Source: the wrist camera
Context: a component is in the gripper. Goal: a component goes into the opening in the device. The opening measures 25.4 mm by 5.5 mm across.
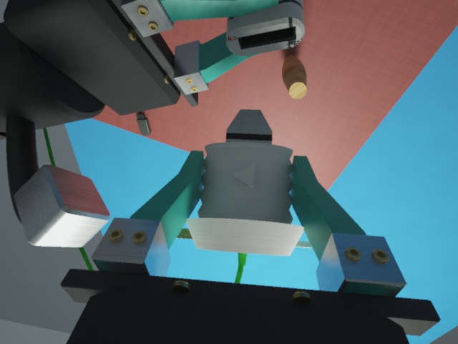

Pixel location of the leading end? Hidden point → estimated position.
(250, 110)
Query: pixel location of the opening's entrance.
(266, 38)
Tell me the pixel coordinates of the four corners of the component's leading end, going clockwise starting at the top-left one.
(240, 109), (260, 109), (260, 111), (240, 111)
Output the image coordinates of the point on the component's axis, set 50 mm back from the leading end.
(245, 198)
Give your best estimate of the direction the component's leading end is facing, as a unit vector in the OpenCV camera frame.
[0.07, -0.96, 0.28]
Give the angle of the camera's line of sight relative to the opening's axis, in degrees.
44°
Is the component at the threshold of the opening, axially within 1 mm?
no
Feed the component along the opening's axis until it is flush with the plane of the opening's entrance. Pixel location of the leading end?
(250, 77)
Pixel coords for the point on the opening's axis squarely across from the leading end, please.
(267, 77)
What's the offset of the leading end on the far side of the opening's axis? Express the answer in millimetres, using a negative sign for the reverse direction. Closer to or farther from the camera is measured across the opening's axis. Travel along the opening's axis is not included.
+27.3
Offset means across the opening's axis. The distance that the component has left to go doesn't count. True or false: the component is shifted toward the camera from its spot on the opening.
False
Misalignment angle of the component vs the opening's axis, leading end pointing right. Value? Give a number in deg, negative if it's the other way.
+2
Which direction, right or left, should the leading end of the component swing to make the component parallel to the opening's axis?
left
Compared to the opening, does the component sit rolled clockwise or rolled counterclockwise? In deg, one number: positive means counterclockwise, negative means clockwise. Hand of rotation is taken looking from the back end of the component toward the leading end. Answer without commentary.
-13
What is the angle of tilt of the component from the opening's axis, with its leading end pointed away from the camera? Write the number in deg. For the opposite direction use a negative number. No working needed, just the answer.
-1
